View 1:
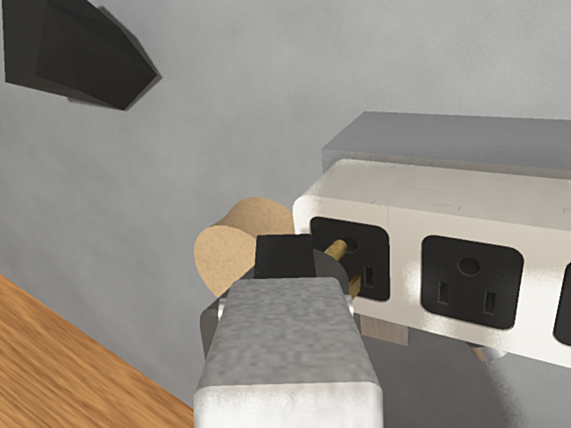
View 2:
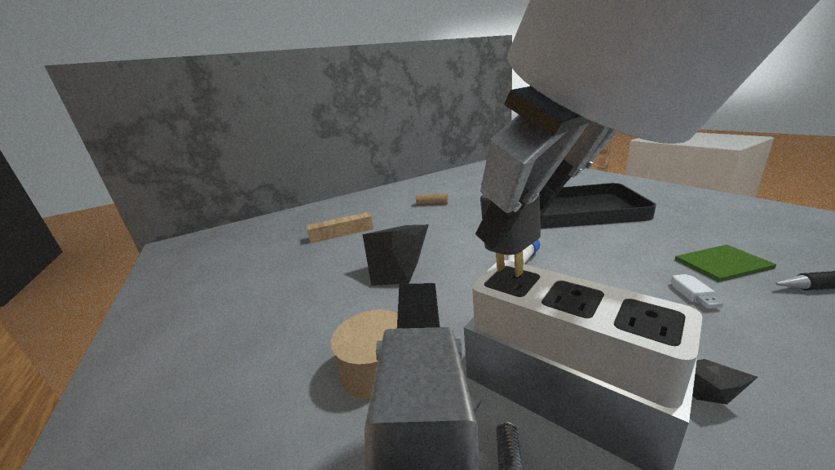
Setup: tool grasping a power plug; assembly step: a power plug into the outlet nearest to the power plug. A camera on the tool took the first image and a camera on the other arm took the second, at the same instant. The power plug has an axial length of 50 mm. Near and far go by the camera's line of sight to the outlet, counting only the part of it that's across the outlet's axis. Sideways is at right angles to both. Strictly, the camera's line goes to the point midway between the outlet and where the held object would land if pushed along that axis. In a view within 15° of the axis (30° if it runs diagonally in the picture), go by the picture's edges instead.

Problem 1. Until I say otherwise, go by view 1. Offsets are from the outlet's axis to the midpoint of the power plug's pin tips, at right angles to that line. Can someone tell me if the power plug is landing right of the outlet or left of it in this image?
It's landing left of it.
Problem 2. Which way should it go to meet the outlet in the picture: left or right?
Right
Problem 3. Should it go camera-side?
No.
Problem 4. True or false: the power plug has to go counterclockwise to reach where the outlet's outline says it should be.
True.
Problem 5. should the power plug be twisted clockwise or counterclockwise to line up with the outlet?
counterclockwise
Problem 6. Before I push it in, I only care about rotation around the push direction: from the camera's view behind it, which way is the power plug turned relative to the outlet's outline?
Clockwise
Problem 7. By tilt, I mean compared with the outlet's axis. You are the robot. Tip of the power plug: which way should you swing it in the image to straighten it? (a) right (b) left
b
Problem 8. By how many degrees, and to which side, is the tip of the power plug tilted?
4° to the right
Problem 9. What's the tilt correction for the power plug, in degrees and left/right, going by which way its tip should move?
4° left
